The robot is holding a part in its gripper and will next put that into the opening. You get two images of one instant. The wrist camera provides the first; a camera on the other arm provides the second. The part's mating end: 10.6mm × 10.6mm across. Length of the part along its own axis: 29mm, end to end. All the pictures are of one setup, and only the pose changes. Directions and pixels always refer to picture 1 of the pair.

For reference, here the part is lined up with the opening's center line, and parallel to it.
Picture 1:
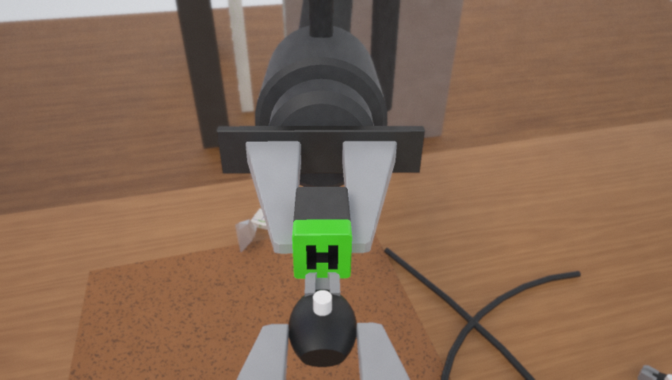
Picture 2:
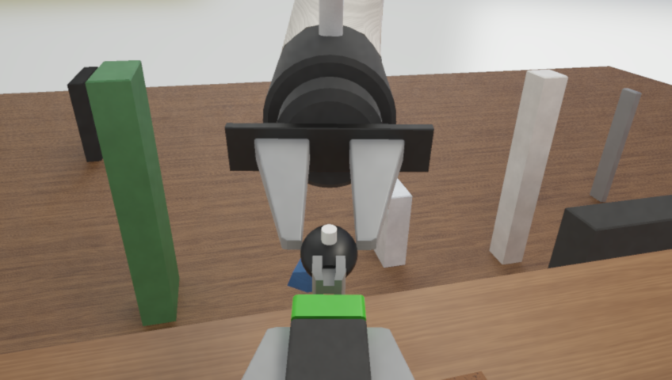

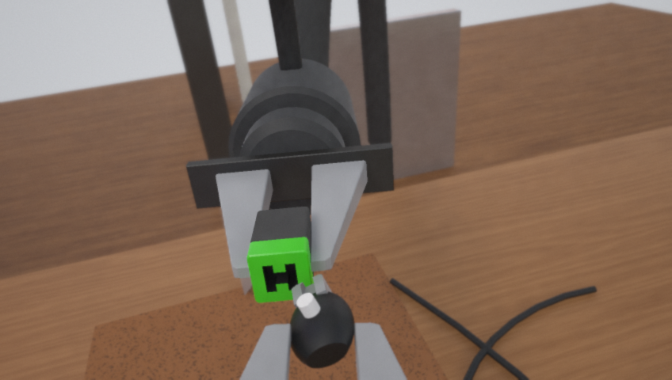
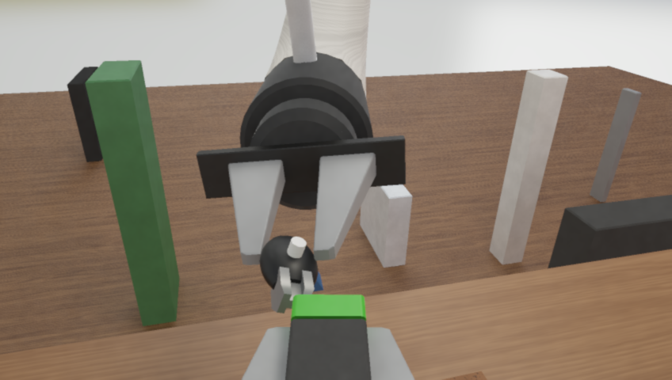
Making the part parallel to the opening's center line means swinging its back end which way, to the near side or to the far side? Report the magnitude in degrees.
2° to the far side

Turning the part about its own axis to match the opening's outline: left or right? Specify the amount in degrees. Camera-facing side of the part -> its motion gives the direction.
19° right

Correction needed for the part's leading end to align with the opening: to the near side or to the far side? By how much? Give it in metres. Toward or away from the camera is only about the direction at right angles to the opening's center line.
0.001 m to the far side

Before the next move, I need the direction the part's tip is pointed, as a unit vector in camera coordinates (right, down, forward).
[-0.18, -0.43, 0.89]

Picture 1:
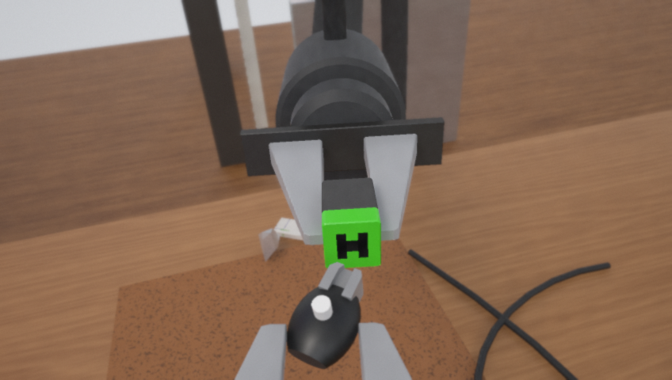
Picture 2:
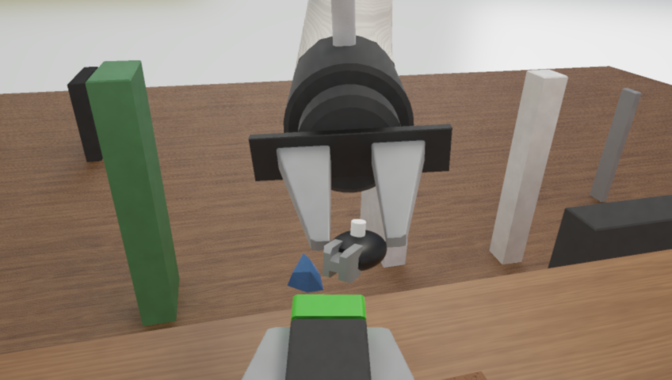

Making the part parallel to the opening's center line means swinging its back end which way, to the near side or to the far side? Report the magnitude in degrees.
18° to the near side

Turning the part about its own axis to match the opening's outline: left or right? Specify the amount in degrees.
2° left

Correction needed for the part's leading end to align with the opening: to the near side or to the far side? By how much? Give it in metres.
0.004 m to the far side

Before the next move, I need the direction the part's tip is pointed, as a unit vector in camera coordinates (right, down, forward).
[0.43, -0.70, 0.57]

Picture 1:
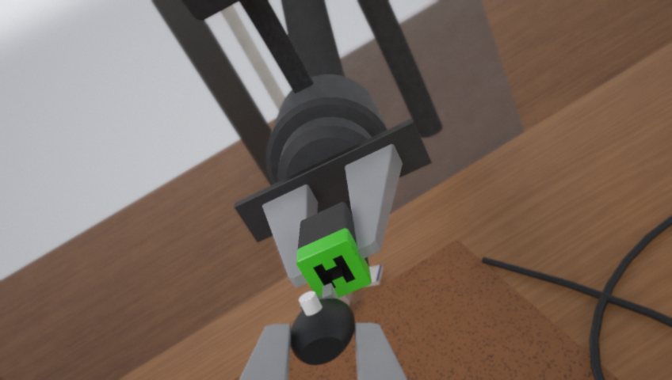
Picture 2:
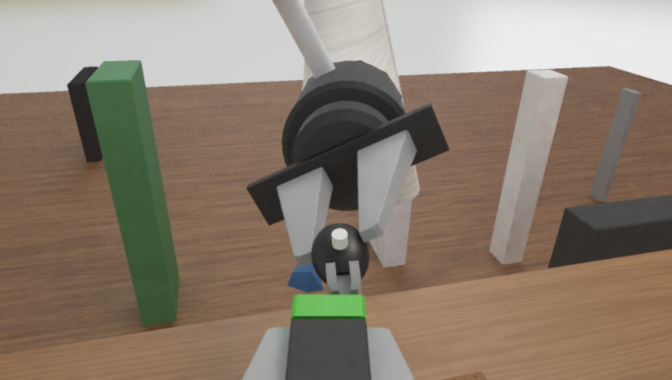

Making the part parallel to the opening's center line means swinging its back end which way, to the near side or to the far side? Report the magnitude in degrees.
10° to the far side

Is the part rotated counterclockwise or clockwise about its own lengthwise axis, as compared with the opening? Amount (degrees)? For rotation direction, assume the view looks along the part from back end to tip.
3° clockwise

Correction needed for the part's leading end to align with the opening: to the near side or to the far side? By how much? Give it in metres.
0.003 m to the near side

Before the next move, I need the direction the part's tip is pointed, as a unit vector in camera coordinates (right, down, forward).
[-0.02, -0.24, 0.97]
